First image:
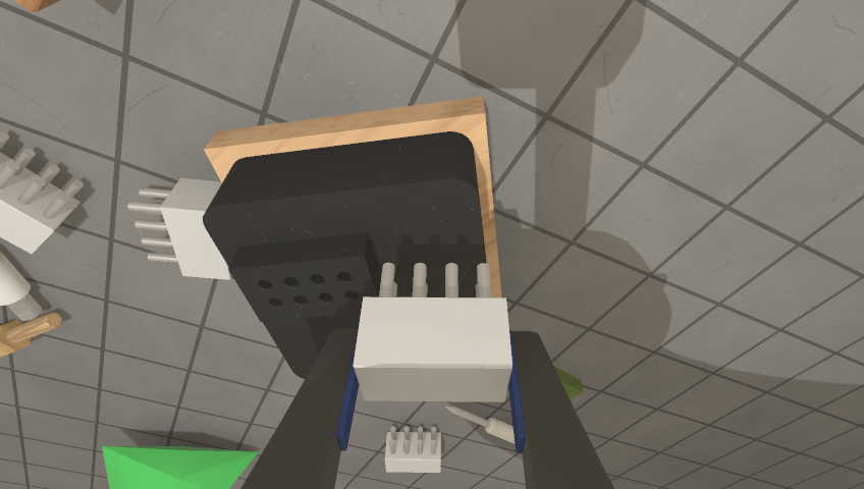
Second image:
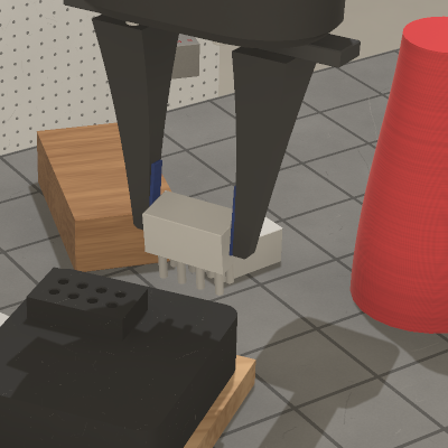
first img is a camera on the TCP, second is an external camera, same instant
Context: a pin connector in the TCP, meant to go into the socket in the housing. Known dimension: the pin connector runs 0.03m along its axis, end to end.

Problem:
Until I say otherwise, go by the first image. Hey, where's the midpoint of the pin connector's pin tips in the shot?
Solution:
(436, 276)

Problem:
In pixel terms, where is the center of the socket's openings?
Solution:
(308, 290)

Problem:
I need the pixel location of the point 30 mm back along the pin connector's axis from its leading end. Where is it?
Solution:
(433, 384)

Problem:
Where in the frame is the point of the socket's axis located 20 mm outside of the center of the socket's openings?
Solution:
(293, 346)

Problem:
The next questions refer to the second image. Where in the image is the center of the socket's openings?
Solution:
(87, 292)

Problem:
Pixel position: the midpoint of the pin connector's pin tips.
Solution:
(196, 278)

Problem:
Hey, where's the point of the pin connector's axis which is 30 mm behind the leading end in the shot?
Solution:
(192, 212)

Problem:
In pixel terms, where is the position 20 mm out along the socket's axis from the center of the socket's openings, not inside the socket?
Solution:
(86, 247)

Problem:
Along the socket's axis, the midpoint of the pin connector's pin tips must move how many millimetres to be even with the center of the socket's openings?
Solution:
10.0 mm

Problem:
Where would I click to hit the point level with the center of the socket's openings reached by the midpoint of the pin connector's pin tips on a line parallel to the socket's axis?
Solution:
(196, 301)

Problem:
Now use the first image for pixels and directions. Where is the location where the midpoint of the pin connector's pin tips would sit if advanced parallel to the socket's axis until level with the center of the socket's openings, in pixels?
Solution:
(436, 250)

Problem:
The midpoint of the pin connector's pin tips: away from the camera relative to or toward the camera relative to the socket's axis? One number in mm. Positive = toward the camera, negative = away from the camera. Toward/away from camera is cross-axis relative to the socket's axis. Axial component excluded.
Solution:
24.0

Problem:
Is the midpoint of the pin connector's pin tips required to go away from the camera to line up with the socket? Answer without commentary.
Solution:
yes

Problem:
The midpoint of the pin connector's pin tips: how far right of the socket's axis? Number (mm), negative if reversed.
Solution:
34.1

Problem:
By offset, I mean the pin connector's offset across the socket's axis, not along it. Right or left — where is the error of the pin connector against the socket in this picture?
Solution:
Right

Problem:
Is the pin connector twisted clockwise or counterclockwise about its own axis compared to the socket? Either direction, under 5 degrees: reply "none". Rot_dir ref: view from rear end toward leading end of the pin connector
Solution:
clockwise

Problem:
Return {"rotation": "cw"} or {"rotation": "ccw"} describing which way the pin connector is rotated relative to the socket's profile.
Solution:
{"rotation": "cw"}

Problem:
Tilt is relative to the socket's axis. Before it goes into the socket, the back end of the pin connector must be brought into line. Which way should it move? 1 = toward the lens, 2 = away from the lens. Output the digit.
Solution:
1

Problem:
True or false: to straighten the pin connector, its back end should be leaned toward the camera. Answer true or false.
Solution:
true
